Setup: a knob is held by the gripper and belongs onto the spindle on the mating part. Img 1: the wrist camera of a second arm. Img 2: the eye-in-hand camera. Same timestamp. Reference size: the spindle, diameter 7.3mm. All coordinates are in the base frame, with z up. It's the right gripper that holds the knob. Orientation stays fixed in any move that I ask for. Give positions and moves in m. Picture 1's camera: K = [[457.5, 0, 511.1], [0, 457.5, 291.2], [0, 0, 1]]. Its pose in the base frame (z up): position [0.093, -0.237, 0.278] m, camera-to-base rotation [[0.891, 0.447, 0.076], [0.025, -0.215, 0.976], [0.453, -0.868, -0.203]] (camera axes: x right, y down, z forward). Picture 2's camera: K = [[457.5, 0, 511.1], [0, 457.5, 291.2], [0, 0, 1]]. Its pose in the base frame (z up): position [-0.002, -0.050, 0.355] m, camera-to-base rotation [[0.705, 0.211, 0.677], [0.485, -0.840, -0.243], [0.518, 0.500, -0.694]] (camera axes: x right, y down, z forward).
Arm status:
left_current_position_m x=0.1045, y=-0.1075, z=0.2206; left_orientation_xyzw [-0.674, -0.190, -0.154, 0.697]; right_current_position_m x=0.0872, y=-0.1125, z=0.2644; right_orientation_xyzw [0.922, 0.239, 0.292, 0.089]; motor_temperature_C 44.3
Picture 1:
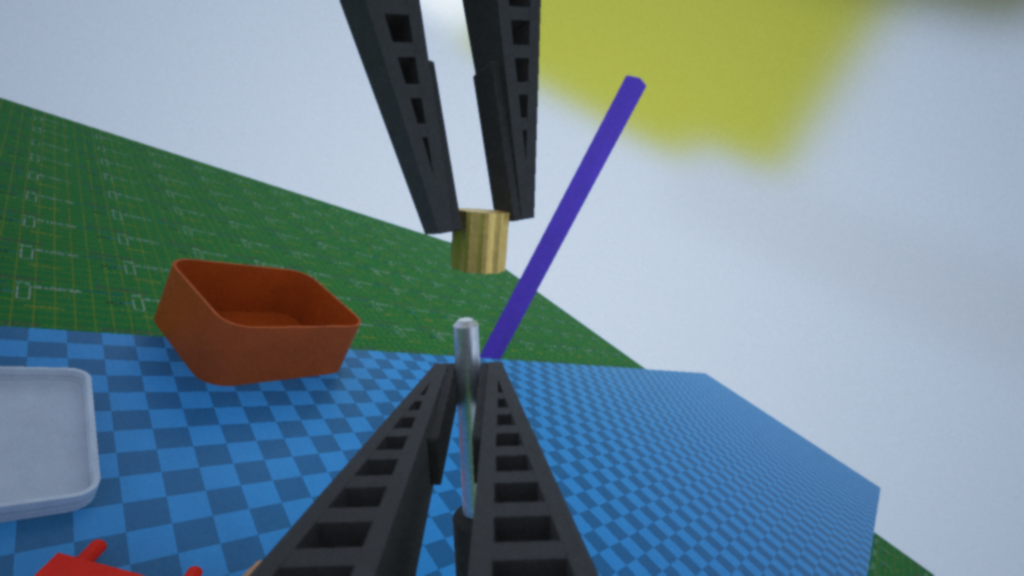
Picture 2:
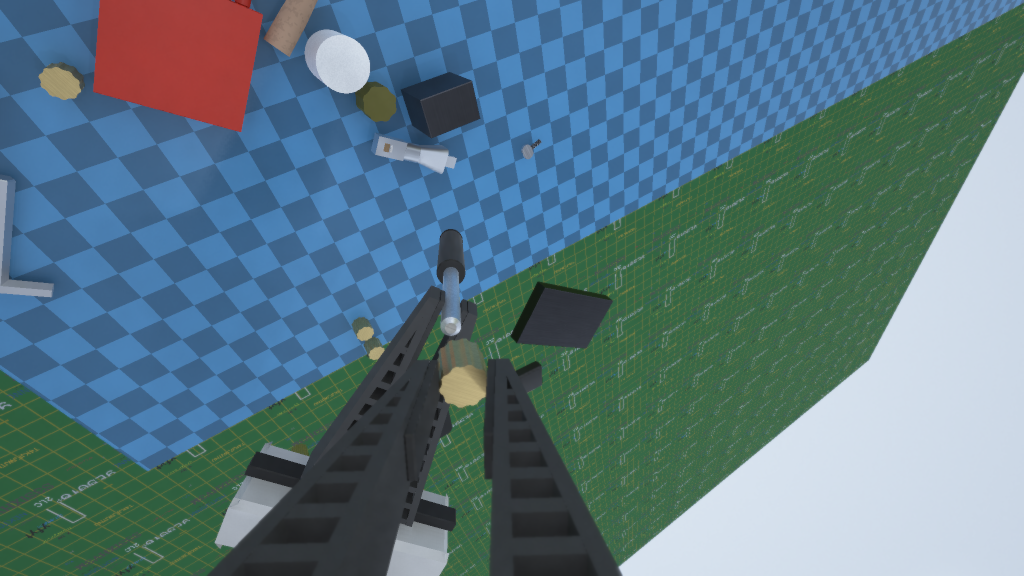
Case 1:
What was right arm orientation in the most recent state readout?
[0.922, 0.239, 0.292, 0.089]
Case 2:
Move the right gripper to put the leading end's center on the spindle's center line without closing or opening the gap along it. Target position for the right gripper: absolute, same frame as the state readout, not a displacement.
x=0.0833, y=-0.1103, z=0.2623
